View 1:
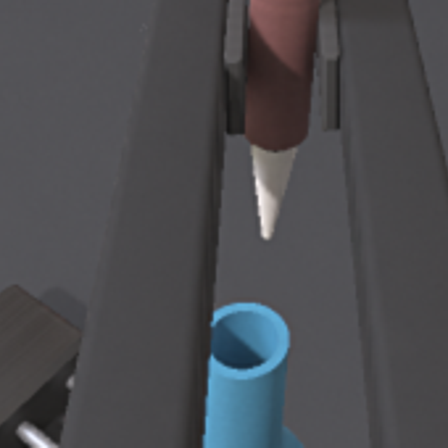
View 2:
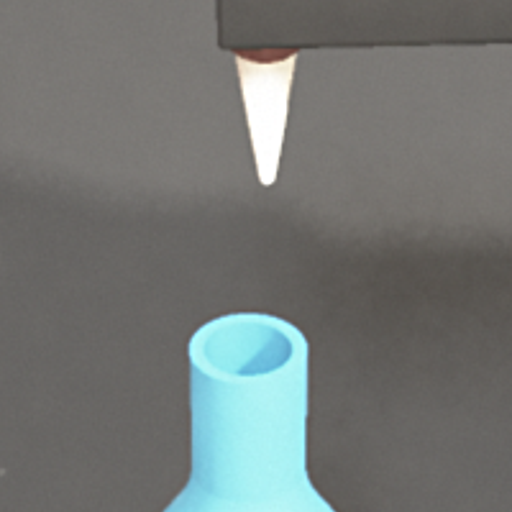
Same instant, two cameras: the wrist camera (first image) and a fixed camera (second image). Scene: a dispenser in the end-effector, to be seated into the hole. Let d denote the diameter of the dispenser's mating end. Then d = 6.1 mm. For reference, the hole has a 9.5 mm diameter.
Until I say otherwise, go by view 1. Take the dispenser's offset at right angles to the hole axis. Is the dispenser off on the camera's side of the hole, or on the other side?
the camera's side
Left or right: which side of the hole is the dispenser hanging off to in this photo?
right
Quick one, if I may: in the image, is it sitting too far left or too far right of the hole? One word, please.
right
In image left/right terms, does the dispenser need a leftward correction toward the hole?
Yes
